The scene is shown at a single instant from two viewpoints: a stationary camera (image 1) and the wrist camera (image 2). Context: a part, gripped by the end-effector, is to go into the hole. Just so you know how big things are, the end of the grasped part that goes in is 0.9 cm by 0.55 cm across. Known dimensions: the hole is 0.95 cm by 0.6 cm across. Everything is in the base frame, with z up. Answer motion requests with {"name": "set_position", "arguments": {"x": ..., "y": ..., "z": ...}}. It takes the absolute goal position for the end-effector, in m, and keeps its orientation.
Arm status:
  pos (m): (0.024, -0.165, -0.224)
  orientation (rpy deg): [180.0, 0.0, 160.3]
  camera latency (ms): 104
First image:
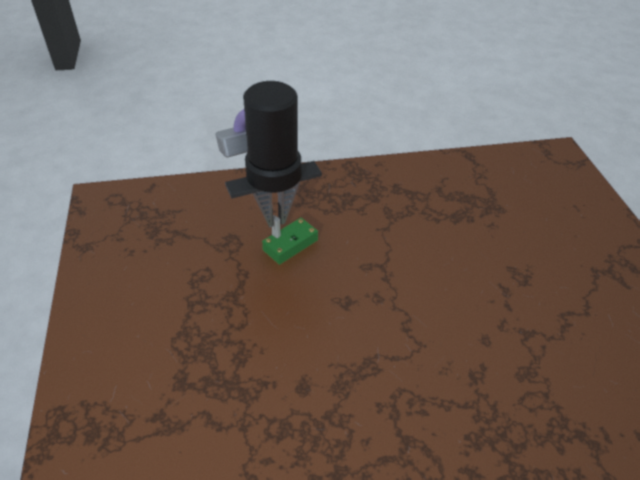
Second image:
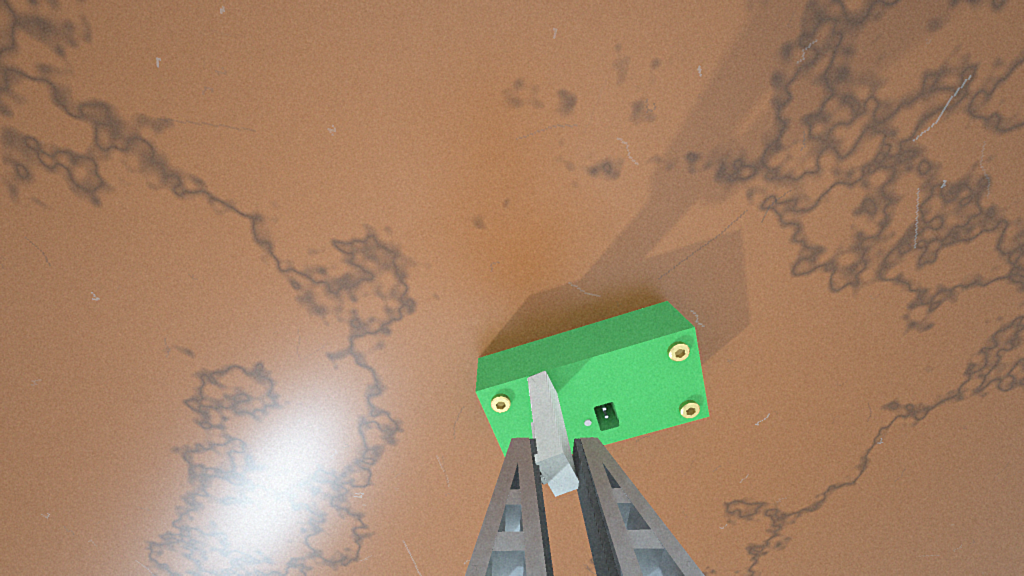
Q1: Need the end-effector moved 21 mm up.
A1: {"name": "set_position", "arguments": {"x": 0.024, "y": -0.165, "z": -0.203}}
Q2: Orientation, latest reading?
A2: [180.0, 0.0, 160.3]
